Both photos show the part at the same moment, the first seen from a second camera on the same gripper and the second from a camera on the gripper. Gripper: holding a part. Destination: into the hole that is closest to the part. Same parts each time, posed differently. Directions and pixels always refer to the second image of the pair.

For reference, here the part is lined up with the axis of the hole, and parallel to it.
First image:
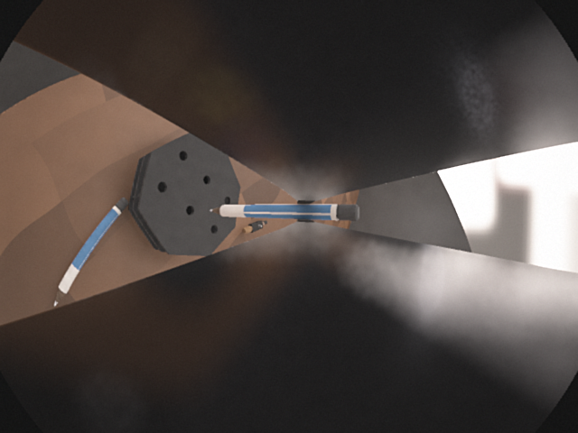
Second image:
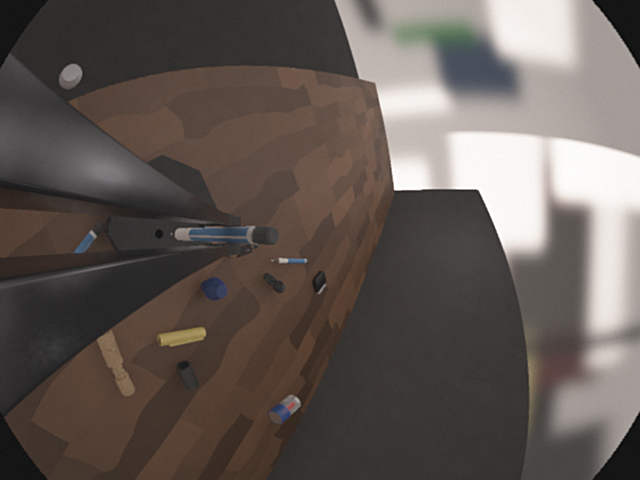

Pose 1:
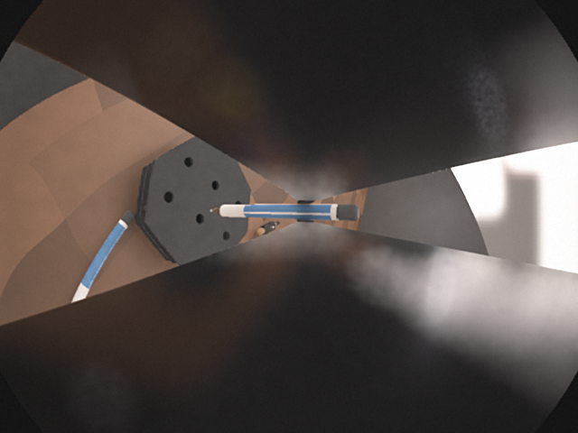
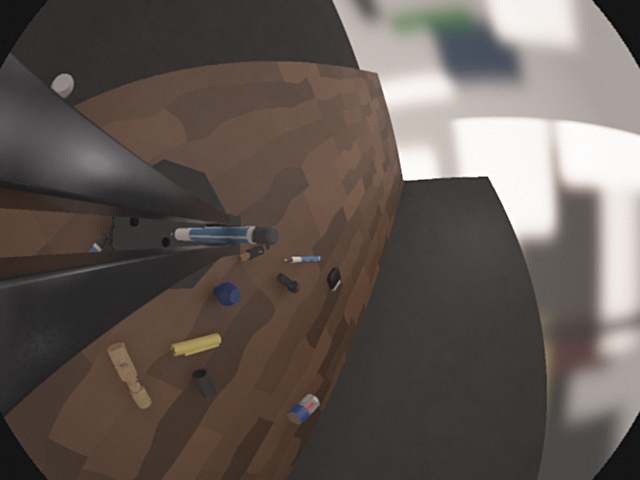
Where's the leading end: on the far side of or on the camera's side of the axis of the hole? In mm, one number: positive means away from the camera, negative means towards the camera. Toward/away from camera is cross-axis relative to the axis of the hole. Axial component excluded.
-1.0
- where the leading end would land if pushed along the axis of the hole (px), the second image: (164, 234)

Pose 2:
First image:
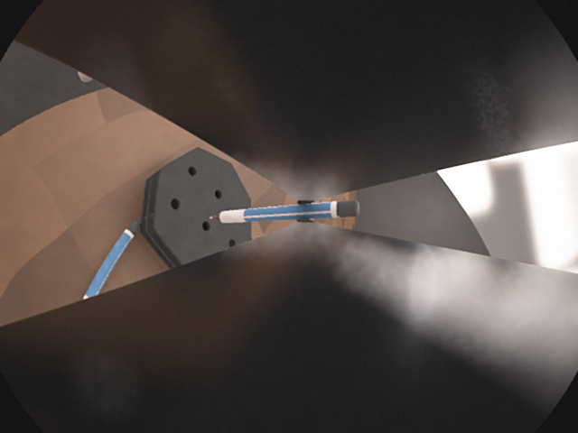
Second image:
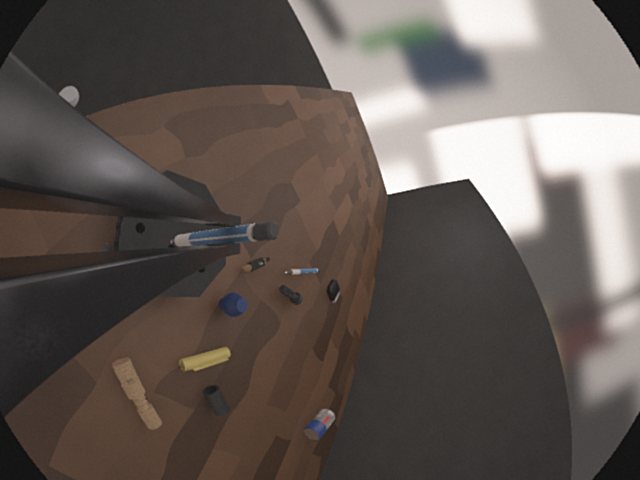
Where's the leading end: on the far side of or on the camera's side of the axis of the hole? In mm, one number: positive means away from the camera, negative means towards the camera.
-5.1
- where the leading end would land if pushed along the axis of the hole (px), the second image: (164, 244)

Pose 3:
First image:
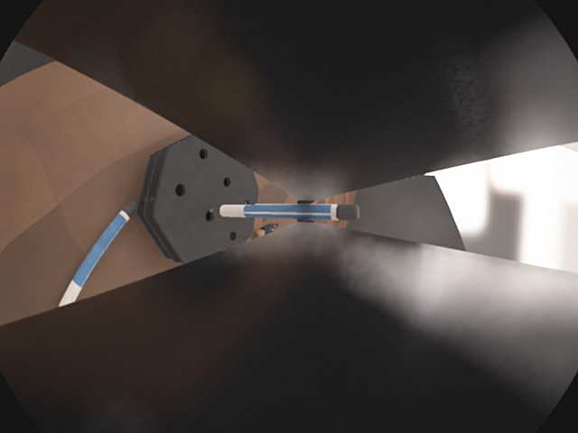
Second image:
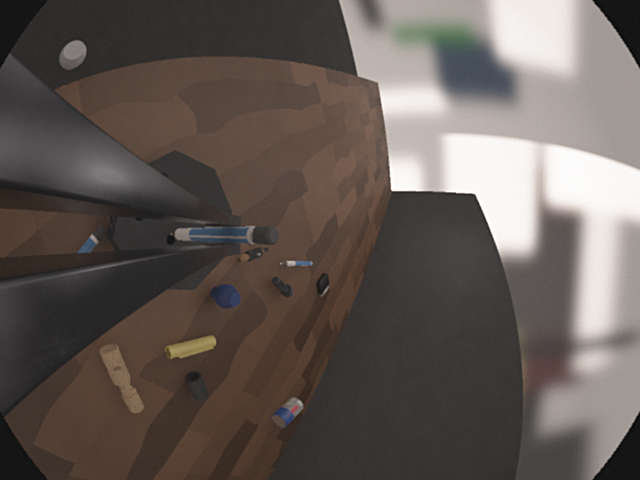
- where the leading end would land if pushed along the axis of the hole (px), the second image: (171, 234)
